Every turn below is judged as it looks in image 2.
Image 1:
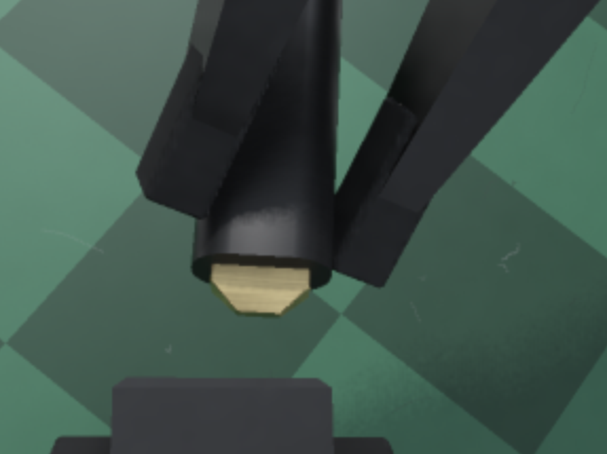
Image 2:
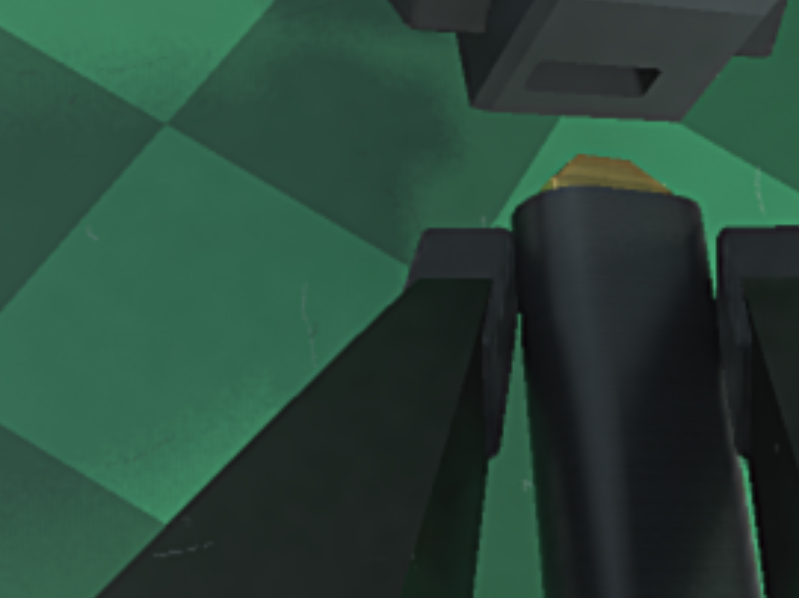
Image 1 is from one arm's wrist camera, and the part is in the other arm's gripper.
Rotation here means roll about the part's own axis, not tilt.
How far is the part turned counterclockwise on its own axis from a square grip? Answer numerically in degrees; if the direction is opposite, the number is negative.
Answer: -27.0
